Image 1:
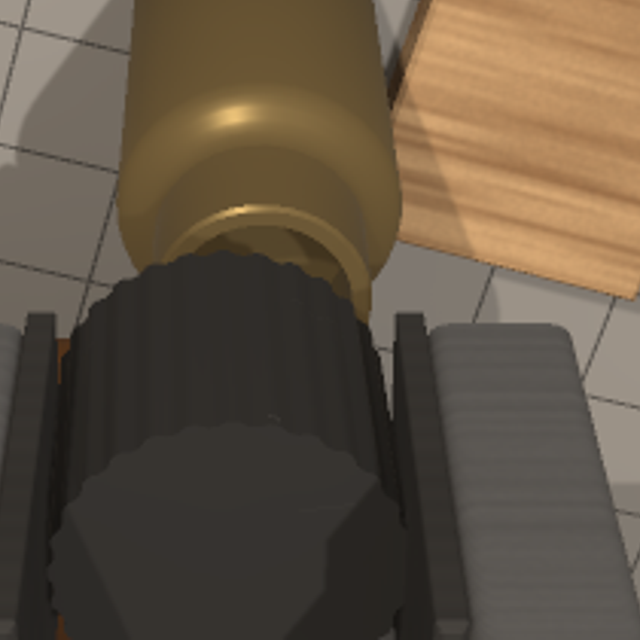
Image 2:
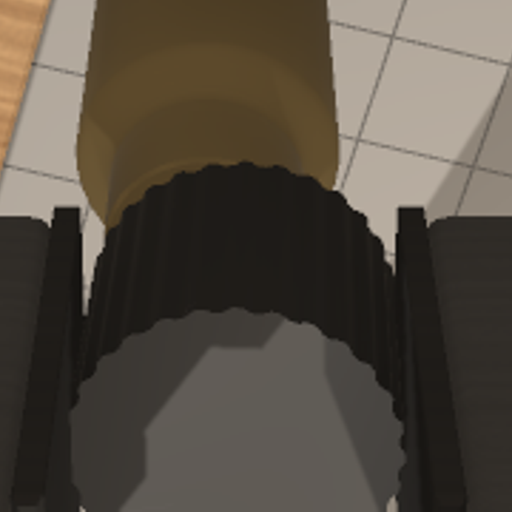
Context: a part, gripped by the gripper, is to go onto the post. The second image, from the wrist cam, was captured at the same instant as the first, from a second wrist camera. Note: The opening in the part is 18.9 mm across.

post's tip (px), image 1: [261, 303]
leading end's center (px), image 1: [220, 388]
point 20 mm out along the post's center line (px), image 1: [266, 459]
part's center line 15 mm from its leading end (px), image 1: [227, 520]
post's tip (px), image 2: [205, 247]
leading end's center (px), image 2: [243, 293]
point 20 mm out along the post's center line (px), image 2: [201, 397]
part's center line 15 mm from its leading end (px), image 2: [237, 408]
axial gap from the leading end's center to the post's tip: 9.0 mm
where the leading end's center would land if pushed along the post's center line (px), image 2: [243, 230]
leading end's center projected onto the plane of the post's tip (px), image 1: [220, 321]

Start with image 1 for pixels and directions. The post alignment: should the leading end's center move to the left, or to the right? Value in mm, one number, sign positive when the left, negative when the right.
-3.3

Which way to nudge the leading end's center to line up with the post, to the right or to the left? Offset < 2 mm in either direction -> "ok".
right

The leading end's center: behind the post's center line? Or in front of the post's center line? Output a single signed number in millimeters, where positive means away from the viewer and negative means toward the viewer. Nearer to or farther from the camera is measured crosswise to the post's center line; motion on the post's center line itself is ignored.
1.6

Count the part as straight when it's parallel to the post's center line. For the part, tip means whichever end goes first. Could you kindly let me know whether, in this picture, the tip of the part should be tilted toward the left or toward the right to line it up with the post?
The tip should be tilted toward the right.

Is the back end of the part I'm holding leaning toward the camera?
No.

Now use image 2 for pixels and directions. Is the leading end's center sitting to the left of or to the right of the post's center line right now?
right

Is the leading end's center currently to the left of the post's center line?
no
